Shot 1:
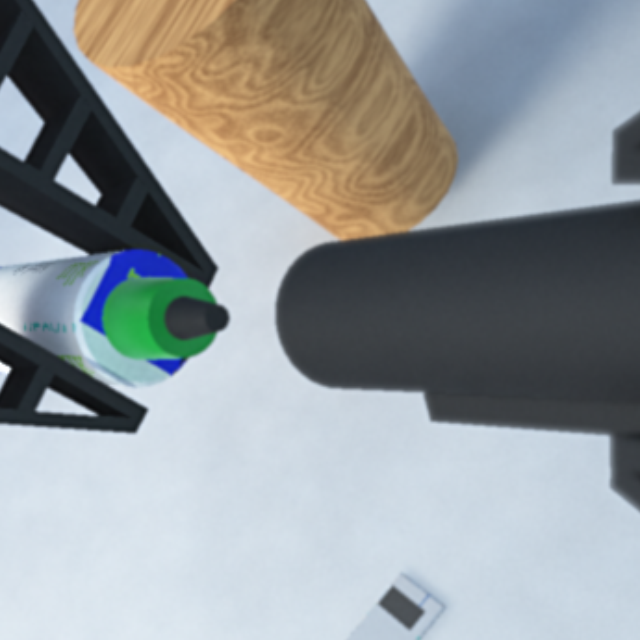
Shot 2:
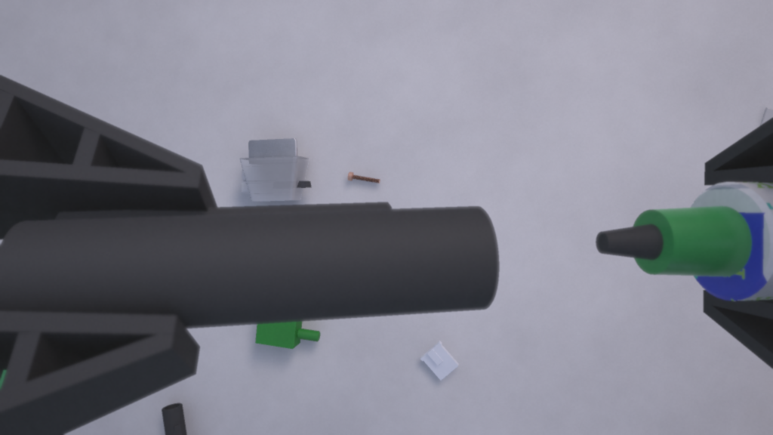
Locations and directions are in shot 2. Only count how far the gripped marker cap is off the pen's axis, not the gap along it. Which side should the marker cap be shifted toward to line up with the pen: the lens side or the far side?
the lens side
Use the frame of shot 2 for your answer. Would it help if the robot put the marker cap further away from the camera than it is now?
No
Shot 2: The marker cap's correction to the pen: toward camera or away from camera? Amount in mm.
Toward camera, 3.4 mm.
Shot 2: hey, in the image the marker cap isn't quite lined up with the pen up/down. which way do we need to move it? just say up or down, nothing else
up
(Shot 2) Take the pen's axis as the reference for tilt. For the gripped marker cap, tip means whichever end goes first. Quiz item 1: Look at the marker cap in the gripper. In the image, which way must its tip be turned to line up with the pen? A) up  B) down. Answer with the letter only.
B
